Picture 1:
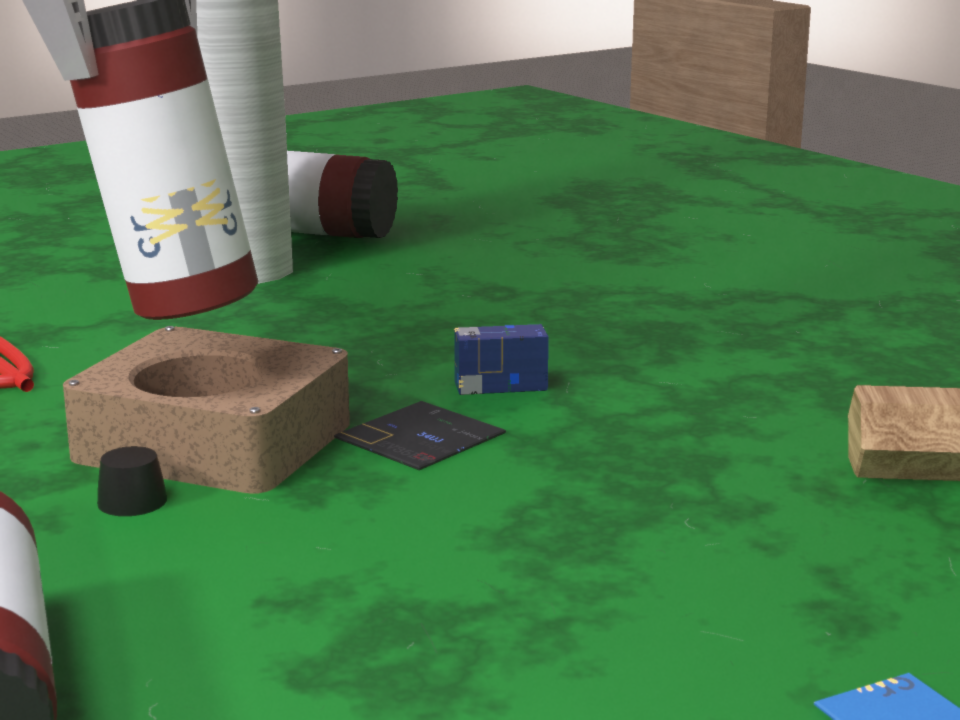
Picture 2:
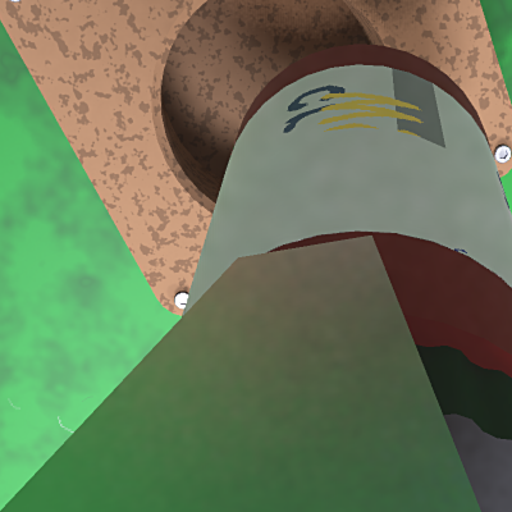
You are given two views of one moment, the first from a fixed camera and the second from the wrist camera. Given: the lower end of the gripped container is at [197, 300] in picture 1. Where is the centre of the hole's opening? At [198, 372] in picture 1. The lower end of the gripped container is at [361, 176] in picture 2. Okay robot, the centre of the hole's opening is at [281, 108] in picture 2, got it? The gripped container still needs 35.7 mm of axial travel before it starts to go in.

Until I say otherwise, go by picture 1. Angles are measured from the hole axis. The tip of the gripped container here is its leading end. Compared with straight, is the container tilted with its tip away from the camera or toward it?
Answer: It's tilted with its tip toward the camera.

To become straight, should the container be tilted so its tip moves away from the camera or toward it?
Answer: It should be tilted so its tip moves away from the camera.
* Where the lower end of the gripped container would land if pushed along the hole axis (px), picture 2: [335, 137]
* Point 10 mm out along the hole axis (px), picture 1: [196, 349]
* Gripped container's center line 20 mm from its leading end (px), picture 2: [361, 217]

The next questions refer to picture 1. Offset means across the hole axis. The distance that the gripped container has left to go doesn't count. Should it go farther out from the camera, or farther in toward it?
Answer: Farther out from the camera, 13 mm.

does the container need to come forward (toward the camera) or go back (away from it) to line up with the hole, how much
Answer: back, 13 mm
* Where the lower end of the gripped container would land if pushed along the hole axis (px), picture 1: [202, 383]

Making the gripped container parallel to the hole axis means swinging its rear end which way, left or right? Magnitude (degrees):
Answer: Right, 11°
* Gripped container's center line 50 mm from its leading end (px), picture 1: [165, 179]
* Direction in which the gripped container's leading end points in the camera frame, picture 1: [0.19, 0.93, 0.30]
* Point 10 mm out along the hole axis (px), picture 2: [286, 117]
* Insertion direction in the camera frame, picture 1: [0.00, 0.94, 0.34]

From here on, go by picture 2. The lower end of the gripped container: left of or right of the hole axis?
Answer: Right

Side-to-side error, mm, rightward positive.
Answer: 12 mm

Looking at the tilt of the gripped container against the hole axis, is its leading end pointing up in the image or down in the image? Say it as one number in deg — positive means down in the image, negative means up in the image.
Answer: -6

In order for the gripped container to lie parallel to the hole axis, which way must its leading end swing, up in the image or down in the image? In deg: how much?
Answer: Down, 6°
